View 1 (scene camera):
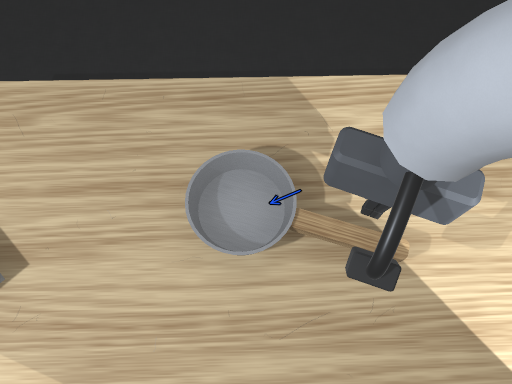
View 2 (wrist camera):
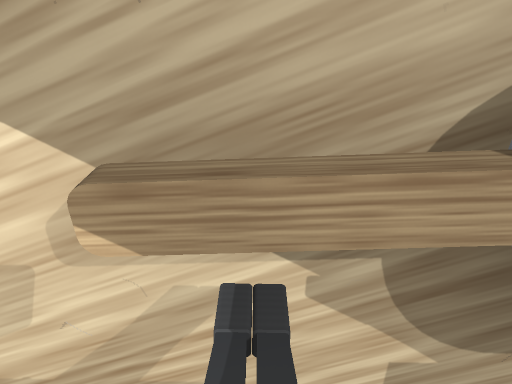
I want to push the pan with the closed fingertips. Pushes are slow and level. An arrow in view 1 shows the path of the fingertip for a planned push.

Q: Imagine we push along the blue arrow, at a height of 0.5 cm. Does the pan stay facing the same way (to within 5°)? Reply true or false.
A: true
